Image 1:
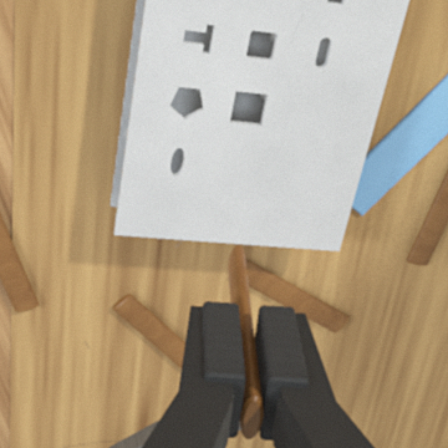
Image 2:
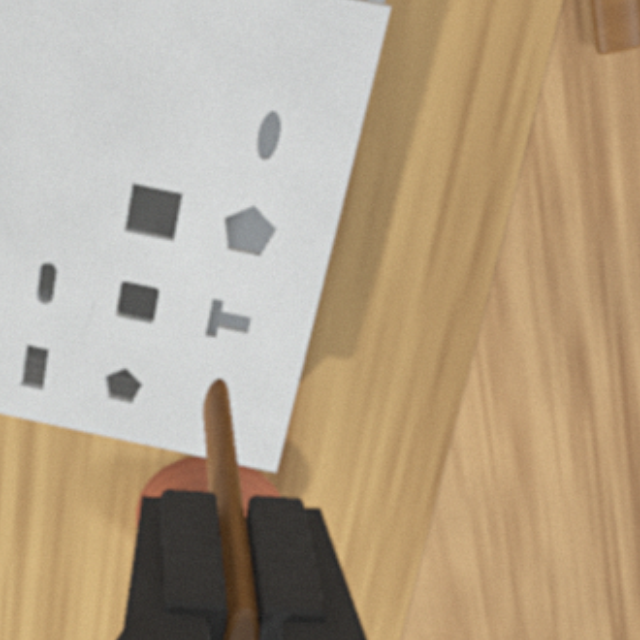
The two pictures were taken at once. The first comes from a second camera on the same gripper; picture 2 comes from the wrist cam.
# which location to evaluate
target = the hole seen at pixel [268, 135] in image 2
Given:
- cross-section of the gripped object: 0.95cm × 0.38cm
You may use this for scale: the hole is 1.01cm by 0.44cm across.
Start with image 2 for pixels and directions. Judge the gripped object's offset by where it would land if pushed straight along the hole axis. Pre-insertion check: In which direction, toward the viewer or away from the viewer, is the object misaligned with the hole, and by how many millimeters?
Away from the viewer, 14.6 mm
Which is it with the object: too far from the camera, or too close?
Too far from the camera, 14.6 mm.
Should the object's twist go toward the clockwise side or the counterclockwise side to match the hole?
clockwise
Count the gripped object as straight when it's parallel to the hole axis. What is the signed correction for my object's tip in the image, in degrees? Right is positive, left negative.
8.3°
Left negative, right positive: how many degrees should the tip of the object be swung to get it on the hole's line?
8.3°
